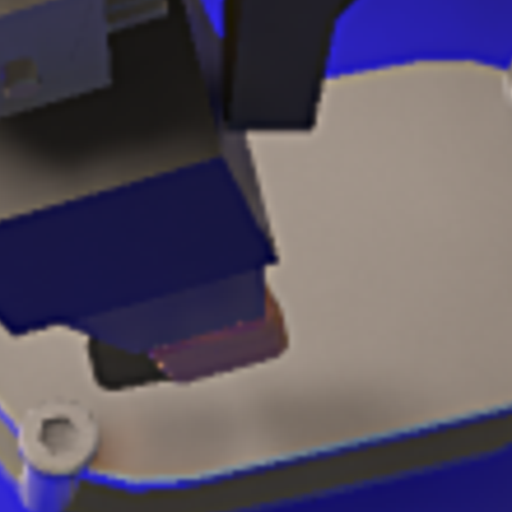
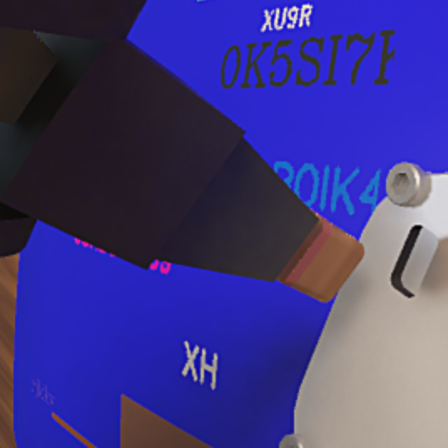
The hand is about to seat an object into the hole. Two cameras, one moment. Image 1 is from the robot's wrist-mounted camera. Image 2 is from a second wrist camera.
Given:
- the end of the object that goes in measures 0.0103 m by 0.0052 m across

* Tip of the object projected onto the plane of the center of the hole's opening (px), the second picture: (385, 269)
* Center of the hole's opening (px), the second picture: (413, 261)
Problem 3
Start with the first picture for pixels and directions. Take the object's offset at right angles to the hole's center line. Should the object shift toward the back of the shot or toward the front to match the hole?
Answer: Toward the back
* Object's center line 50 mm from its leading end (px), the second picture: (66, 108)
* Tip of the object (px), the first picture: (224, 343)
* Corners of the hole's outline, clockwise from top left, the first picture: (82, 332), (204, 308), (221, 369), (98, 395)
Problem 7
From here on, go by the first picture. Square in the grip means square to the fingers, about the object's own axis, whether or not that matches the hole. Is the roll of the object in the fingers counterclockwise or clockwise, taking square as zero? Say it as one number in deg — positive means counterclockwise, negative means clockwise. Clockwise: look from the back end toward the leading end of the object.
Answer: 12
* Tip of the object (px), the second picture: (337, 269)
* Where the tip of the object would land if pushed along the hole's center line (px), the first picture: (207, 387)
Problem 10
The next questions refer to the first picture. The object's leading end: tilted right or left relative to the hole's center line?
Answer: Right
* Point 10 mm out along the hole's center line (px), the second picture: (369, 260)
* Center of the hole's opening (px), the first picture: (152, 351)
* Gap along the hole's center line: 10.7 mm
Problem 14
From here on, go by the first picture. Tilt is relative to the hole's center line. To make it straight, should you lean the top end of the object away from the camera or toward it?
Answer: away
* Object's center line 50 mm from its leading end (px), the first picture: (63, 107)
